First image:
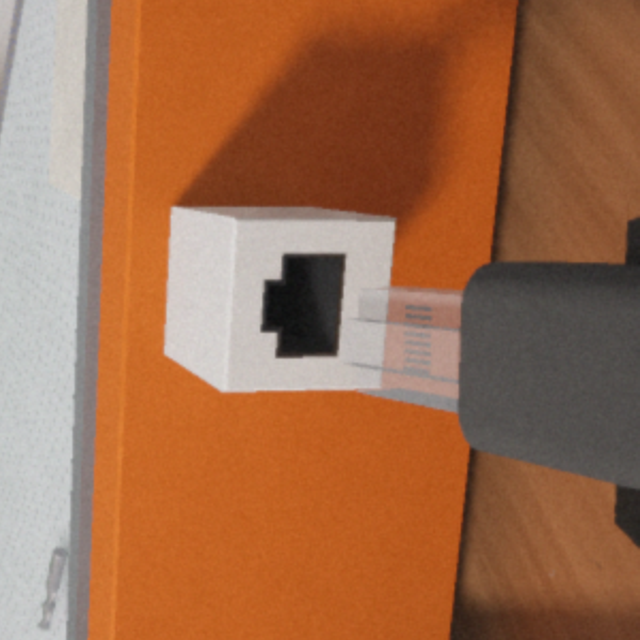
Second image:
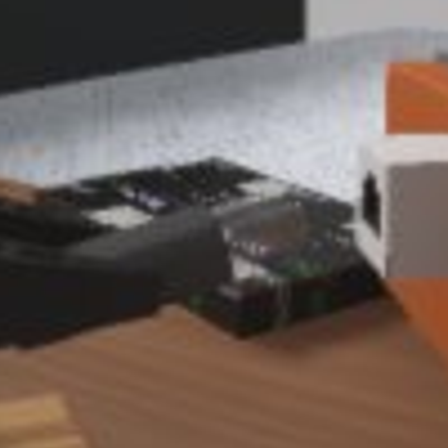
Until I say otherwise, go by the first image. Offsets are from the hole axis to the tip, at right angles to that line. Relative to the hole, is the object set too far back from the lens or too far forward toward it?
Too far back from the lens, 1.5 mm.
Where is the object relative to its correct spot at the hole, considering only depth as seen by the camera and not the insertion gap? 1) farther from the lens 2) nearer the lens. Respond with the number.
1
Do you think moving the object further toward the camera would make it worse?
No
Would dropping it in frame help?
No
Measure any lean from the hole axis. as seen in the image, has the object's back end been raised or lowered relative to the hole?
it's been raised.
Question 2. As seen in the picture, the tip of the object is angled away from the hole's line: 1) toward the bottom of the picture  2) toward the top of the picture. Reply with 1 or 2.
1
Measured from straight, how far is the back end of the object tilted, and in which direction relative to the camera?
12.1°, away from the camera
